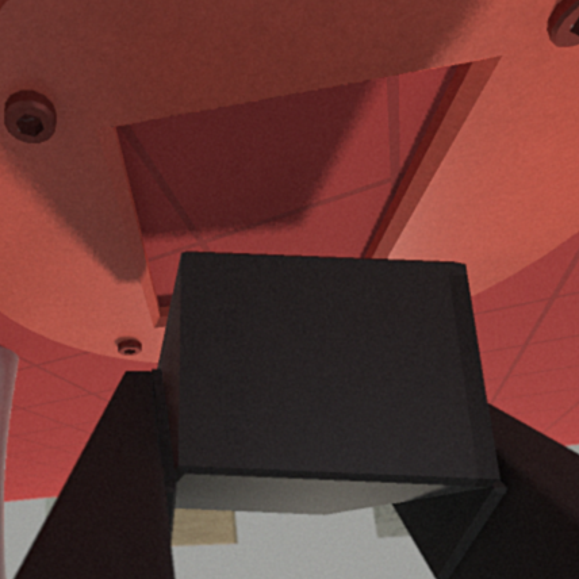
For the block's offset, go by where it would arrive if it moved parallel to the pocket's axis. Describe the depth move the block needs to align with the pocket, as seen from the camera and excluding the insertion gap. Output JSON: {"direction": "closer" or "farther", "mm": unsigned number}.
{"direction": "closer", "mm": 4.8}

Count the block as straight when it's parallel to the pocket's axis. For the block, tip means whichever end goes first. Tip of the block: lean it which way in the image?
Left

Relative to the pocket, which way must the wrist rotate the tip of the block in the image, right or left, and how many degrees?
Left, 4 degrees

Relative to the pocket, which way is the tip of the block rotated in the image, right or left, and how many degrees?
Right, 4 degrees

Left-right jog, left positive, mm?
-1.1 mm

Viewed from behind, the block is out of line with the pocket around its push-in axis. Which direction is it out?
Clockwise

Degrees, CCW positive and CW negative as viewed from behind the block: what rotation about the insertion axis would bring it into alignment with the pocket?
11°
